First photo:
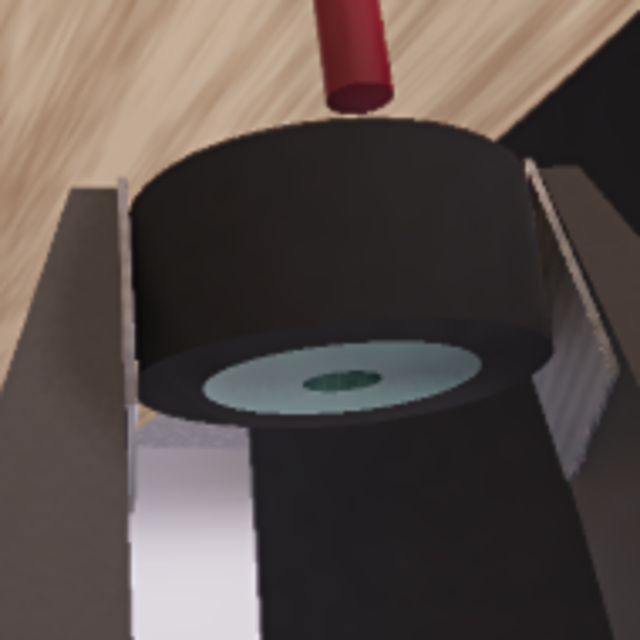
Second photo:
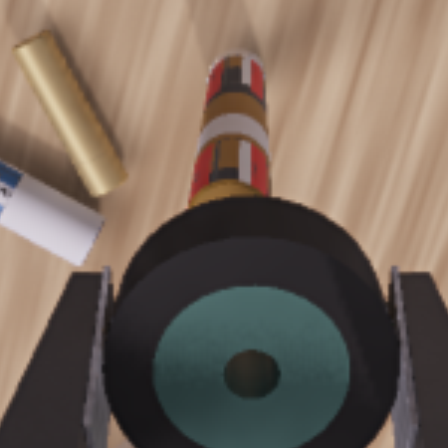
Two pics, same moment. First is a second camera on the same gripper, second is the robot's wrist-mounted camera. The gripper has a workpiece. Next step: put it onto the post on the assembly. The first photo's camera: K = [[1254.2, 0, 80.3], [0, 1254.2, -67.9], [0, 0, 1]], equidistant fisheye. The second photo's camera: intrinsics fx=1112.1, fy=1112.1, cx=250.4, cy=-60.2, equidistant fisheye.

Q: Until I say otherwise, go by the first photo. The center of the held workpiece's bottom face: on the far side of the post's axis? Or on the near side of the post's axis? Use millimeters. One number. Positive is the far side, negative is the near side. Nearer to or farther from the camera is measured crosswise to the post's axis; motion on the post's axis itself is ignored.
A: 1.6
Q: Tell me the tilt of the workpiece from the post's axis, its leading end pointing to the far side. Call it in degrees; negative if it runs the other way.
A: 0
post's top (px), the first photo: [360, 98]
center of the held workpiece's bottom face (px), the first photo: [328, 202]
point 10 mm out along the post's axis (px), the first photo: [374, 211]
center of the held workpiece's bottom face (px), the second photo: [249, 318]
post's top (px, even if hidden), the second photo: [224, 308]
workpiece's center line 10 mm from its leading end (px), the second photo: [251, 355]
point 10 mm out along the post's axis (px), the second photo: [223, 343]
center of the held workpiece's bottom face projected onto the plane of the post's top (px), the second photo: [249, 292]
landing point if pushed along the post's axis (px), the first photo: [318, 113]
